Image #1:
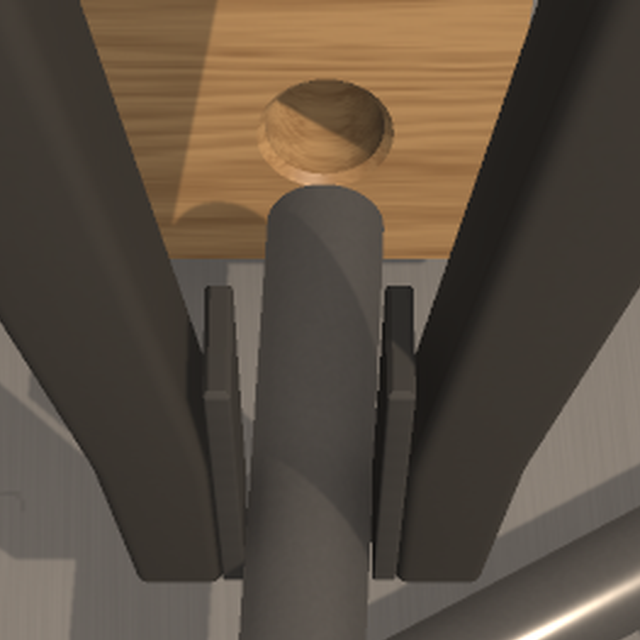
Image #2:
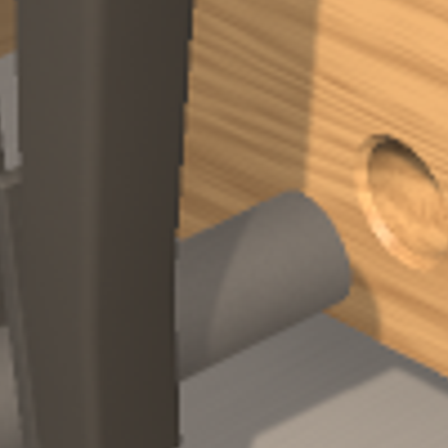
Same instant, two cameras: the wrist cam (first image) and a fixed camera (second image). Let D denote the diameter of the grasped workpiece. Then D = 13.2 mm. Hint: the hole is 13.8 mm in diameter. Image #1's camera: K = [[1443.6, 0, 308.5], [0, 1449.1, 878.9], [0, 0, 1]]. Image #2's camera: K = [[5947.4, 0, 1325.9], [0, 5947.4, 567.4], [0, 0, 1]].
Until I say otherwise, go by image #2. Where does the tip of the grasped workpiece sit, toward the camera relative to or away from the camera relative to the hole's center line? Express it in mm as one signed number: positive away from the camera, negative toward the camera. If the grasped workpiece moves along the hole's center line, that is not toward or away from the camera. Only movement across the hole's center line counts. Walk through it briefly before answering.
Image #2: tip at (312, 247), hole at (402, 202)
Image #1: tip at (325, 226), hole at (325, 135)
Let g be the gap along the axis, d the offset away from image #2's camera, and s the offset downward in image #2
s ≈ 0.0 mm
In image #2 it looks 10.6 mm out along the axis: 0.84 g + 0.54 d = 10.6
In image #1 it looks 0.0 mm across the axis (right is positive): -0.82 d + 0.57 s = 0.0
Solving: g = 12.6 mm, d = 0.0 mm
So: 0.0
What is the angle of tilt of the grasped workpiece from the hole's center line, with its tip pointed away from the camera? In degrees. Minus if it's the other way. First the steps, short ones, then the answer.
Tip at (312, 247)
10 mm back along its center line: (236, 284)
If it were straight, that would be at (239, 283)
The difference has a component of 2.9 px away from the camera
At about 4.96 px/mm, that's 2.9 / 4.96 = 0.6 mm
Its tail end leans asin(0.6 / 10) = 3° that way, so its tip points toward the camera
So: -3
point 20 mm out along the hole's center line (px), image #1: (325, 281)
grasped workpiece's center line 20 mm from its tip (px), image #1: (316, 382)
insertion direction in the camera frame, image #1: [0.00, -0.96, 0.29]
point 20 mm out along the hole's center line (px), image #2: (258, 273)
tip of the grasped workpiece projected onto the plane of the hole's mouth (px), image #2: (402, 202)
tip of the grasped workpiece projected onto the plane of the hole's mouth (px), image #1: (325, 135)
